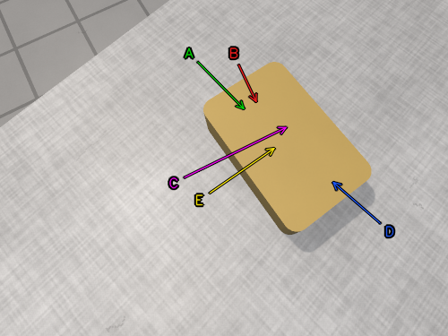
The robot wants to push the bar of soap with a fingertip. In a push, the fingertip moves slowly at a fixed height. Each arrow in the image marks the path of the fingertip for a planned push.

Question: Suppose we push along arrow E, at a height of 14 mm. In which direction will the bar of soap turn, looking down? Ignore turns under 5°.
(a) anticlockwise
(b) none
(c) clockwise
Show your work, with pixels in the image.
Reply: The push goes from (209, 193) to (274, 148).
In the image, it goes mostly right.
The center of mass is at (281, 145).
The push's line passes through the center of mass.
Pushing right, through the center of mass, slides it with almost no turn.
Answer: b
